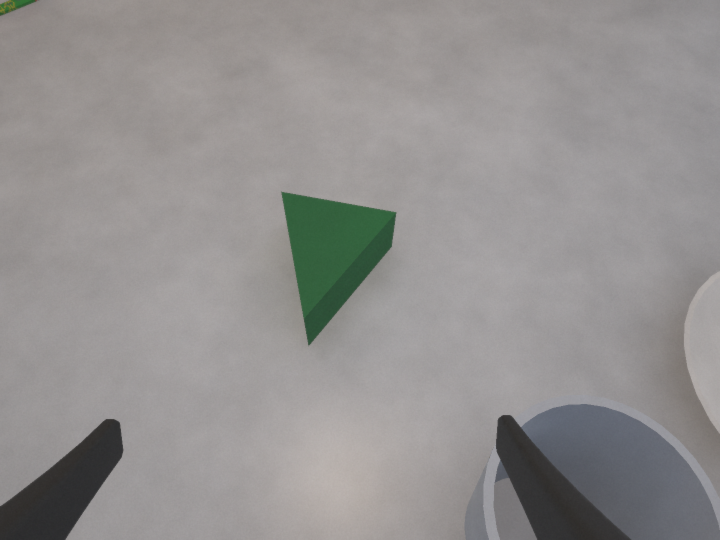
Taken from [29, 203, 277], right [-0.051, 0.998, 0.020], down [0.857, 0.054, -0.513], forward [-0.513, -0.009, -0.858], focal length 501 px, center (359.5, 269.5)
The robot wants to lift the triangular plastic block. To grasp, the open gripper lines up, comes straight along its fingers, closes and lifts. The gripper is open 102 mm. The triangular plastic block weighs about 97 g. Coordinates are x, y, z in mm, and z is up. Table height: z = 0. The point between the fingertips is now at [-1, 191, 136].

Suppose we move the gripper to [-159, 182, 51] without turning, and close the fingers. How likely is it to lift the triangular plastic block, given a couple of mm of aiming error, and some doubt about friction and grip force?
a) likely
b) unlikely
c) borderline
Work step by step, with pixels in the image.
Open fingertips: [245, 188] and [421, 188]
Their height above the table: 51 mm
Way in: clear.
Between the pads: nothing. They close 13 mm to the side of it.
Answer: b
